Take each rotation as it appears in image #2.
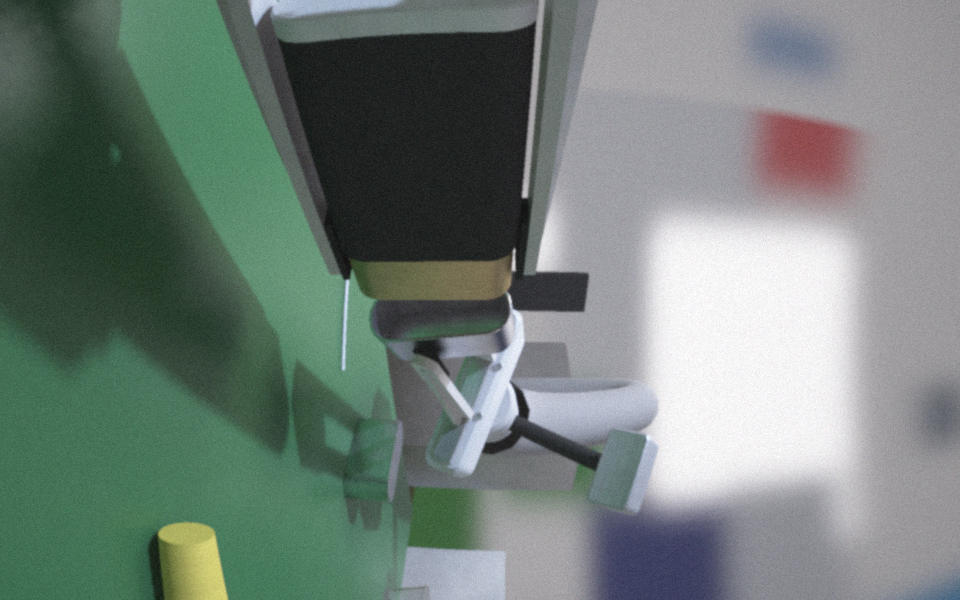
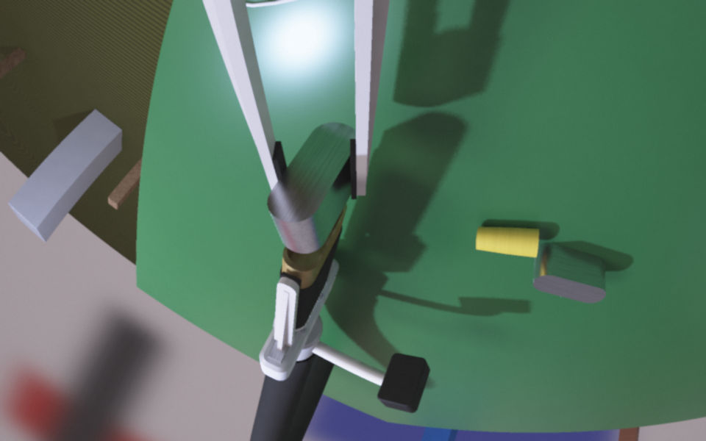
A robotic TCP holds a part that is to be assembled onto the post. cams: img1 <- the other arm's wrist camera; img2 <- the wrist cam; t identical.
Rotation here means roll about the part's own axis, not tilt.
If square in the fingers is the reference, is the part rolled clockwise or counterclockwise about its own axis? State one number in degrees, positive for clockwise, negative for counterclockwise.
25
